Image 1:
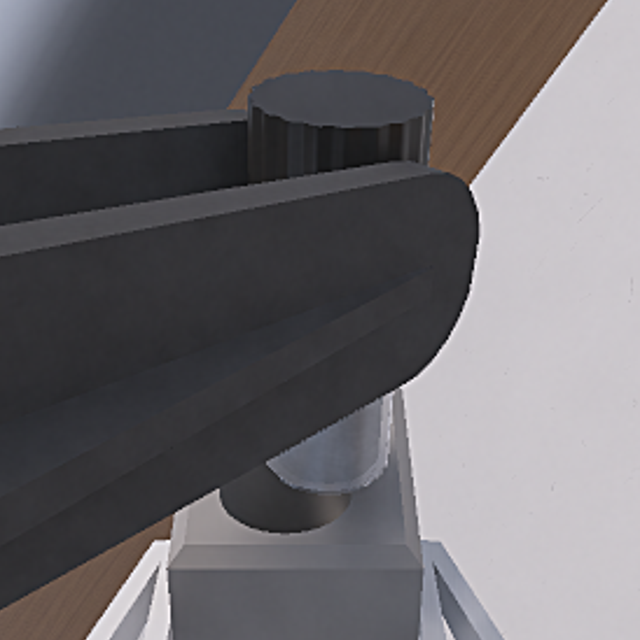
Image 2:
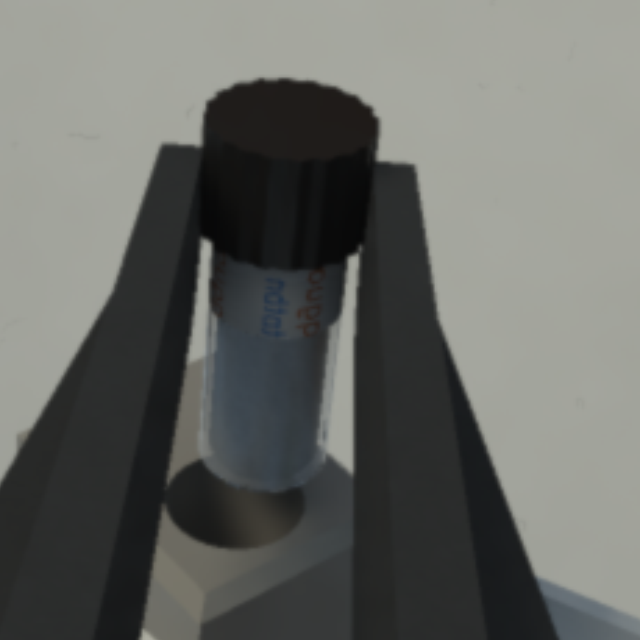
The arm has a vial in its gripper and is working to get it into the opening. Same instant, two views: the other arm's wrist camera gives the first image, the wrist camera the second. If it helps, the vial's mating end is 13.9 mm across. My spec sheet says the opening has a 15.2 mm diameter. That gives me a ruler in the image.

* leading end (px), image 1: (326, 461)
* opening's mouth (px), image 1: (286, 490)
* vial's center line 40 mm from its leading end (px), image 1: (340, 113)
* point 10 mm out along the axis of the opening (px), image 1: (284, 418)
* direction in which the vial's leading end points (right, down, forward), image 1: [-0.03, 0.83, 0.56]
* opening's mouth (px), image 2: (235, 500)
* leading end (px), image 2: (261, 455)
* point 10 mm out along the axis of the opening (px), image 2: (240, 427)
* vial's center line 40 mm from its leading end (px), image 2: (291, 131)
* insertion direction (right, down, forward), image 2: [-0.09, 0.85, 0.52]
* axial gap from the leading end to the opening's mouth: 3 mm
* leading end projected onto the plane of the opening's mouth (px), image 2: (260, 476)
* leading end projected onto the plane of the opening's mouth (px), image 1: (326, 482)

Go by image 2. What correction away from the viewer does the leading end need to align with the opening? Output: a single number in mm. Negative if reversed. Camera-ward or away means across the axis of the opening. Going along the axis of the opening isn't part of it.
-4

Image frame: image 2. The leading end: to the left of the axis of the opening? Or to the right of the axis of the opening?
right

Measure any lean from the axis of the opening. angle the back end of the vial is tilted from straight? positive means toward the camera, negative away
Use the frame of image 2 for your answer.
-2°

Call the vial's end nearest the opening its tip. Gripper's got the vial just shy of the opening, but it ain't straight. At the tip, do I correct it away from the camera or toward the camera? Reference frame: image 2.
Away

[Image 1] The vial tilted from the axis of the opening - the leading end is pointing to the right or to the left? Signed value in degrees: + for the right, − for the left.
-1

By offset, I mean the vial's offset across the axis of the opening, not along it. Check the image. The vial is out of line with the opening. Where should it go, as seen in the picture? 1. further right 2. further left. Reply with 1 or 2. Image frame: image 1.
2

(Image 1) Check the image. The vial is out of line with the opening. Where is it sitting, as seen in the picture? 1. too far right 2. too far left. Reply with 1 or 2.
1
